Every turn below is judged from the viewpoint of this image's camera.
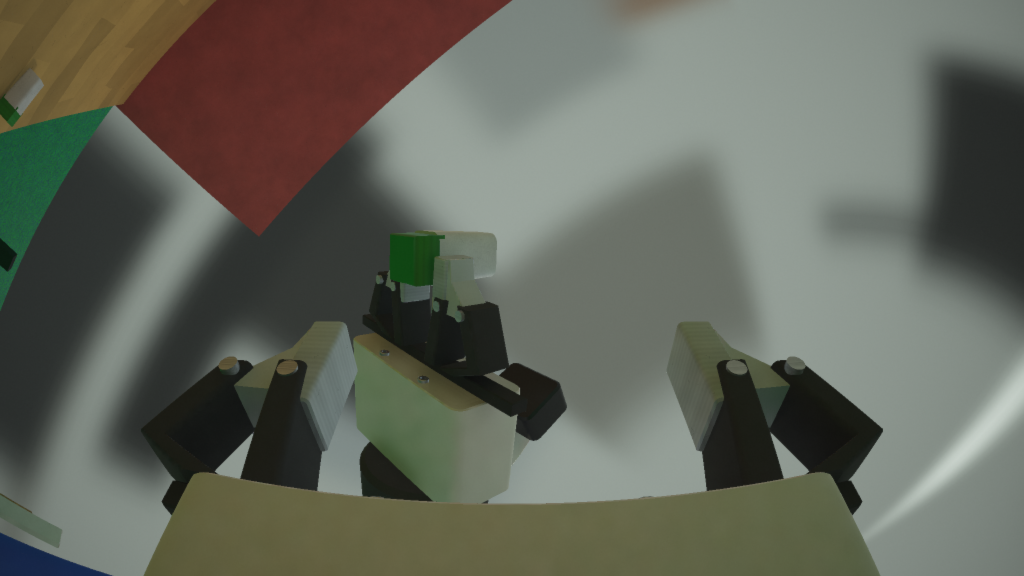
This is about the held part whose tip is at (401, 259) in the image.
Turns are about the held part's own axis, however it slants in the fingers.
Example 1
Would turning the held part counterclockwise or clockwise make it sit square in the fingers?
clockwise
